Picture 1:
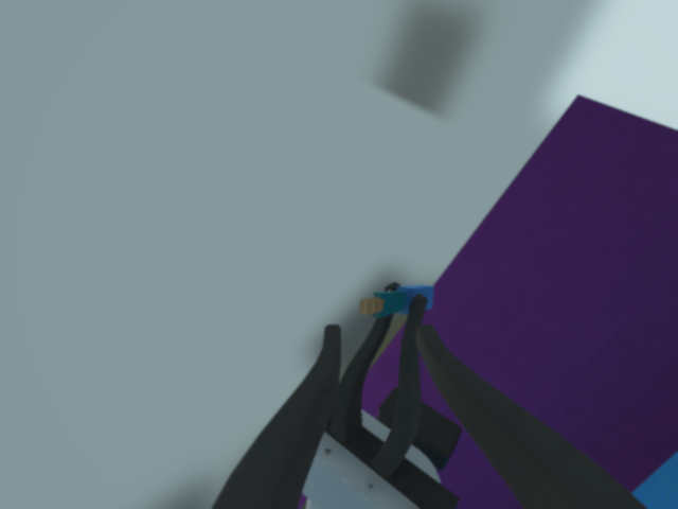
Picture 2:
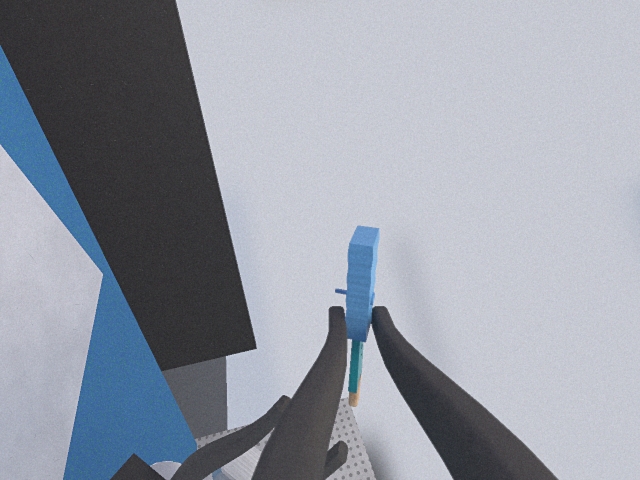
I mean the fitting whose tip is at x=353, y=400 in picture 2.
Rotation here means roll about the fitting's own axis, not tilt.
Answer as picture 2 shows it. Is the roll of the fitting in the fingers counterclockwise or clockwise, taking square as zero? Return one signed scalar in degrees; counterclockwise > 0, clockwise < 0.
-16.4

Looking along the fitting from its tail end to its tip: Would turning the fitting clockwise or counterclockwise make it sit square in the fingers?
Counterclockwise

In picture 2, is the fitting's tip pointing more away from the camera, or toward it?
Away

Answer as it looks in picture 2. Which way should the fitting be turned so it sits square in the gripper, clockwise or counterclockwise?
Counterclockwise
